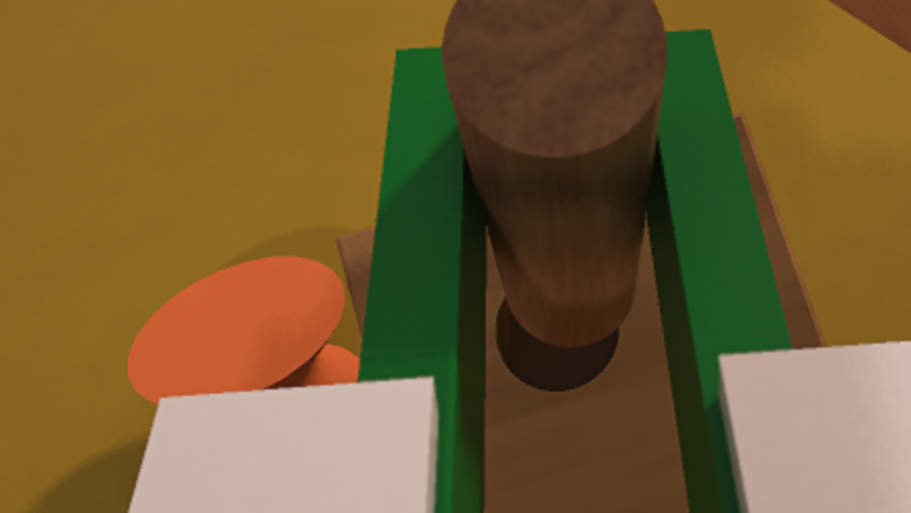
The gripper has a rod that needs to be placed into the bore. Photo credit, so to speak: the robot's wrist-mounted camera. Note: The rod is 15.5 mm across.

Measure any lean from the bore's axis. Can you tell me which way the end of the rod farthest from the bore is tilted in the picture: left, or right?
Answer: Right
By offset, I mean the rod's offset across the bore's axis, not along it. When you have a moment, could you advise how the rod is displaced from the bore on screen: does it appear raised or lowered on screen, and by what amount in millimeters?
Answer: Raised, 2.9 mm
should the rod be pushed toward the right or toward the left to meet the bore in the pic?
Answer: toward the left
